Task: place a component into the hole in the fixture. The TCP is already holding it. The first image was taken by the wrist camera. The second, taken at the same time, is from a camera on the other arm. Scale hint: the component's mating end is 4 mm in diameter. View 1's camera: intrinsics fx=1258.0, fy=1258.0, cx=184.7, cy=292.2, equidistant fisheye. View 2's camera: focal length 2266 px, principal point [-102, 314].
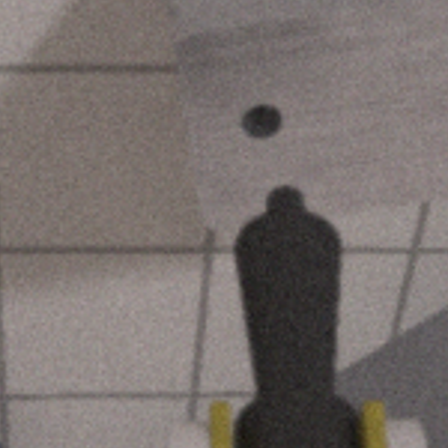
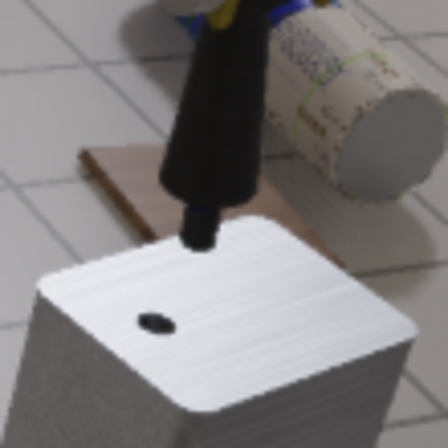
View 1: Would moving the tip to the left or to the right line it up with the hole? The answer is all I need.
Left
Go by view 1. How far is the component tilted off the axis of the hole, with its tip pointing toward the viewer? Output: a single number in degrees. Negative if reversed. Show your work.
If it were straight, the component would be seen about 40° from end-on
It's seen about 38° from end-on
Its rear end leans 40 - 38 = 2° toward the viewer, so its tip points away from the viewer
Final answer: -2
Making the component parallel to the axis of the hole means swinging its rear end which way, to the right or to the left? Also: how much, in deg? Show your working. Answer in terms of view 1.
Tip at [285, 200]
30 mm back along its center line: [296, 424]
If it were straight, that would be at [333, 425]
The difference has a component of 35.7 px to the left
At about 12.04 px/mm, that's 35.7 / 12.04 = 3.0 mm
Its rear end leans asin(3.0 / 30) = 6° that way, so its tip points to the right
Final answer: Right, 6 deg
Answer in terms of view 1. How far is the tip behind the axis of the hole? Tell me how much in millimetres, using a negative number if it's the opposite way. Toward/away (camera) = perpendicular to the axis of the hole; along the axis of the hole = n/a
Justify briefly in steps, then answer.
View 1: tip at [285, 200], hole at [261, 122]
View 2: tip at [197, 242], hole at [156, 323]
Let g be the gap along the axis, d the offset away from view 1's camera, and s the offset to the right in view 1
s ≈ 0.6 mm
In view 1 it looks 8.2 mm out along the axis: 0.59 g + 0.81 d = 8.2
In view 2 it looks 9.4 mm out along the axis: 0.85 g - 0.3 d + 0.44 s = 9.4
Solving: g = 11.4 mm, d = 1.8 mm
Final answer: 1.8
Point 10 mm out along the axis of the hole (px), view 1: [274, 179]
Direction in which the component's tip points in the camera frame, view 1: [0.03, -0.67, 0.74]
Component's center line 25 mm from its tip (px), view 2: [234, 34]
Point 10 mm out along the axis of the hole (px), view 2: [177, 246]
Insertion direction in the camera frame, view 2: [-0.16, 0.82, 0.55]
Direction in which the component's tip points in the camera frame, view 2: [-0.07, 0.80, 0.59]
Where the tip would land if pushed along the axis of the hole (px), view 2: [172, 330]
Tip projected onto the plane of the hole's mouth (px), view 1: [270, 134]
